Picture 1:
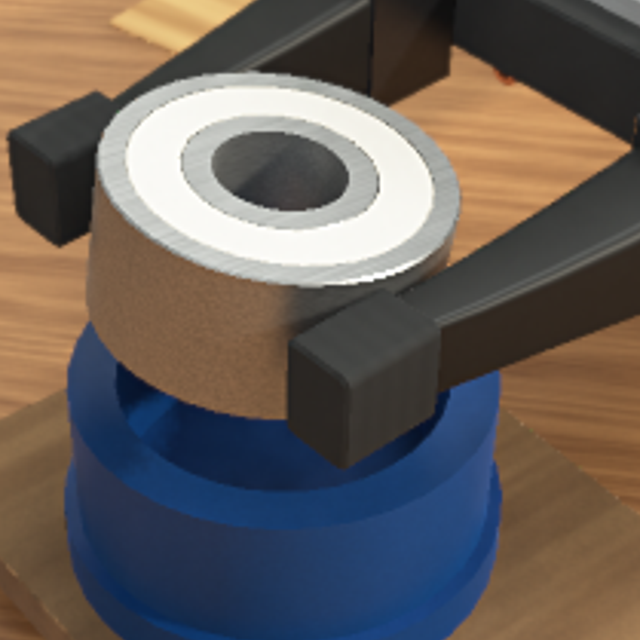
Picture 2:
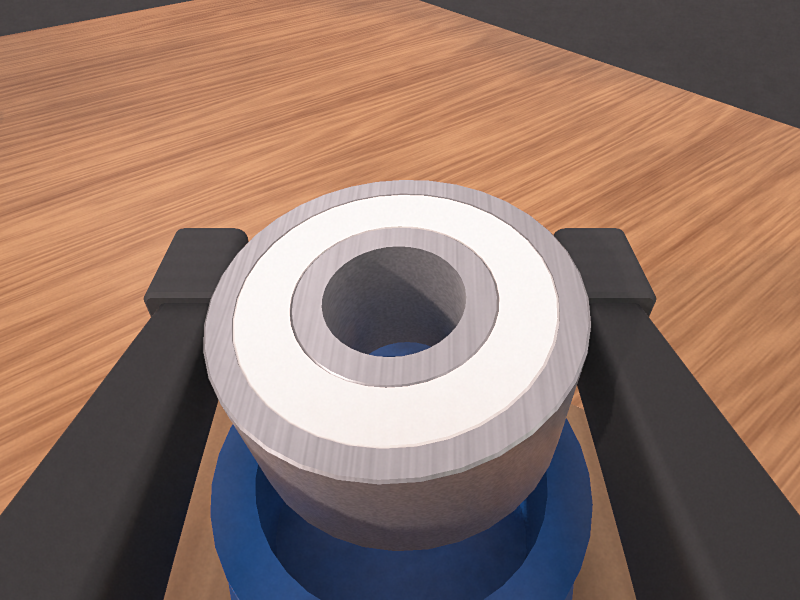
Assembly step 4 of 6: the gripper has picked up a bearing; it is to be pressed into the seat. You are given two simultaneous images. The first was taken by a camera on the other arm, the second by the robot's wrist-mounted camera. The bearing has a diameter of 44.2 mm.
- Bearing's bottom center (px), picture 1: (257, 303)
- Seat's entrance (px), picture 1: (282, 373)
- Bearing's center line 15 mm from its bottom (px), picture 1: (273, 207)
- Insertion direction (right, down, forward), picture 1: [0.03, 0.71, 0.70]
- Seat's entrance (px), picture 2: (401, 463)
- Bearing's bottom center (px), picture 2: (404, 389)
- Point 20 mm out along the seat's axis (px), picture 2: (401, 382)
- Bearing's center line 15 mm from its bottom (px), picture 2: (397, 325)
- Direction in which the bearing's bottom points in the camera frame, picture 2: [0.07, 0.65, 0.76]
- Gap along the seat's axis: 14 mm
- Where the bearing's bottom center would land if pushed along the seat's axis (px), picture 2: (404, 442)
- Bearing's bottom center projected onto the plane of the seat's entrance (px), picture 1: (258, 383)
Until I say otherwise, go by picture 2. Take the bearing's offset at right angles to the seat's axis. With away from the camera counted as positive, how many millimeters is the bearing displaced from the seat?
4 mm
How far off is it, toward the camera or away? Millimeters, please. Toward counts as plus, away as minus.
-4 mm
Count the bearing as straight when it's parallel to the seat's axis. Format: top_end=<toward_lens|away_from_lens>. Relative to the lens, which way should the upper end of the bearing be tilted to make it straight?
top_end=away_from_lens
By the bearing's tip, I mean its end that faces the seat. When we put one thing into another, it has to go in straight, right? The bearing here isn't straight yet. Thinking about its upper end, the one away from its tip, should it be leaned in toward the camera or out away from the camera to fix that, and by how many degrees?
Out away from the camera, 7 degrees.
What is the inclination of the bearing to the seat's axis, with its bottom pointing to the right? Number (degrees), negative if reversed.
4
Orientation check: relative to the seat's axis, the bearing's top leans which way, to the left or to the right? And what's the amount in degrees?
4° left
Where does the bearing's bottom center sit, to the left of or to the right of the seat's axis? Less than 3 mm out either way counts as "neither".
neither
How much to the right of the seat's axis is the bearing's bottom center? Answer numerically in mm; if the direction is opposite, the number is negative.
0
